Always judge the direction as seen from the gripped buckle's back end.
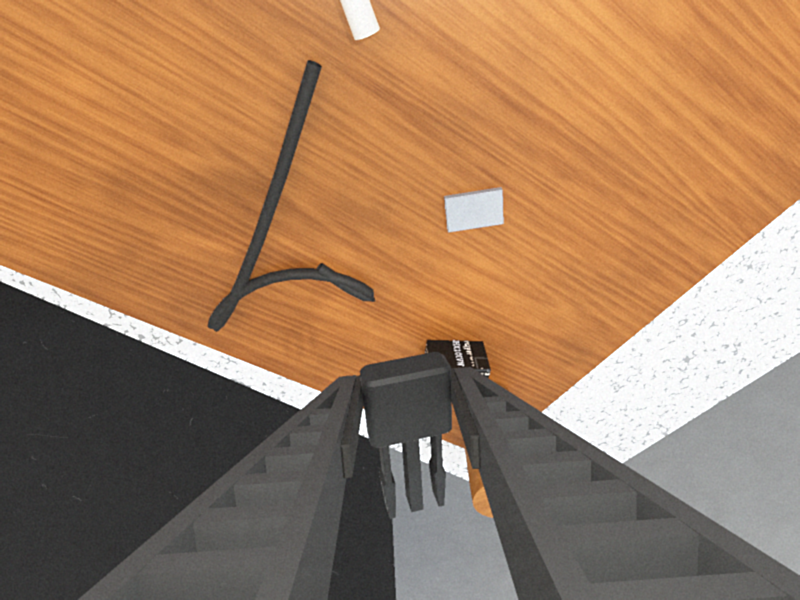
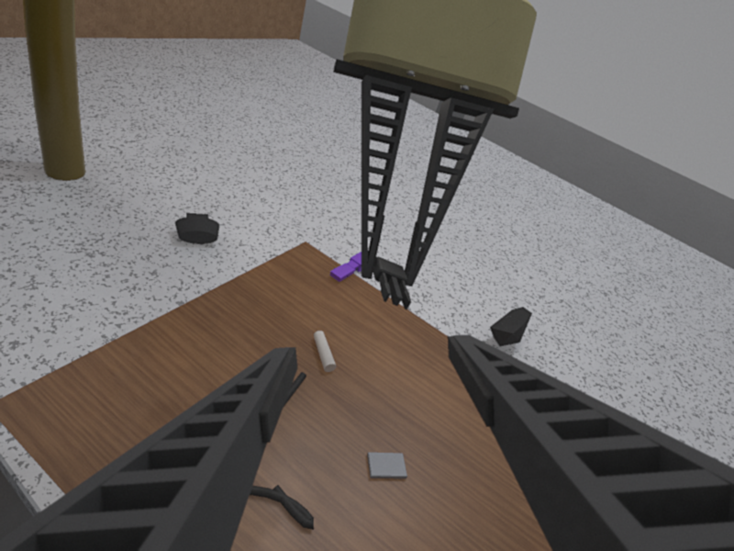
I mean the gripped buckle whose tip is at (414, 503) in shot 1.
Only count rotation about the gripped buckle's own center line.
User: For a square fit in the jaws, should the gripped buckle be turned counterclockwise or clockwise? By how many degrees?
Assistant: 12.1° clockwise
